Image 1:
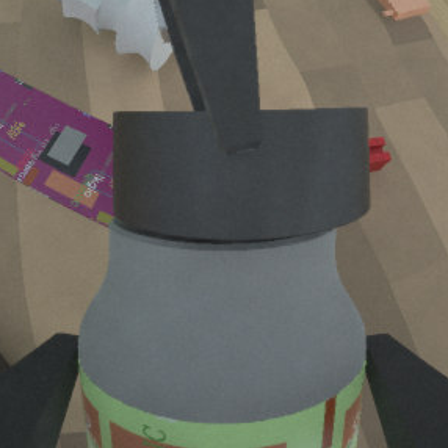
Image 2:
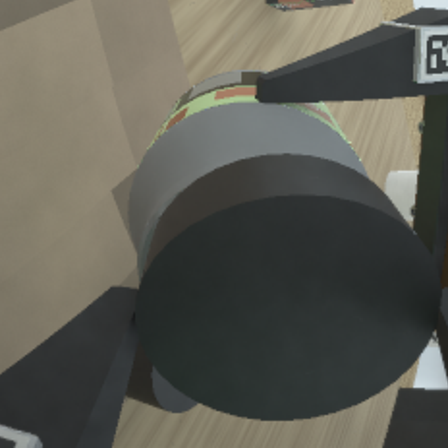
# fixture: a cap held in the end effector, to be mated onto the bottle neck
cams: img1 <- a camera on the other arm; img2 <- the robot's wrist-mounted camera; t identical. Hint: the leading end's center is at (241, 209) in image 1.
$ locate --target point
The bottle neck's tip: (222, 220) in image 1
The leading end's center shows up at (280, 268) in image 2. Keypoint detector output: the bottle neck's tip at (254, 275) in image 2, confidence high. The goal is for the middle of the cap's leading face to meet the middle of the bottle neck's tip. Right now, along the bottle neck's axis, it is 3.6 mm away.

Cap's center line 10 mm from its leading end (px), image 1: (241, 167)
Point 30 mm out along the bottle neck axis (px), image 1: (222, 99)
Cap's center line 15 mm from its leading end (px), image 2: (288, 304)
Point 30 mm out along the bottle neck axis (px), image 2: (257, 353)
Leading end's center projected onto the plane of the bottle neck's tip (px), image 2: (279, 260)
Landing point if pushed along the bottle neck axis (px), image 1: (241, 224)

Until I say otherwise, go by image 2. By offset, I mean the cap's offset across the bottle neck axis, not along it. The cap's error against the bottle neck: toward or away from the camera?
Toward

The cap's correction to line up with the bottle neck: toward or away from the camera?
Away

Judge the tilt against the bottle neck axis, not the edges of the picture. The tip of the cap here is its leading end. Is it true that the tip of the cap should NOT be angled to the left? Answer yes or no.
yes

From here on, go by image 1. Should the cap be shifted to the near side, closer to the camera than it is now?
No

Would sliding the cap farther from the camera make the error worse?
No
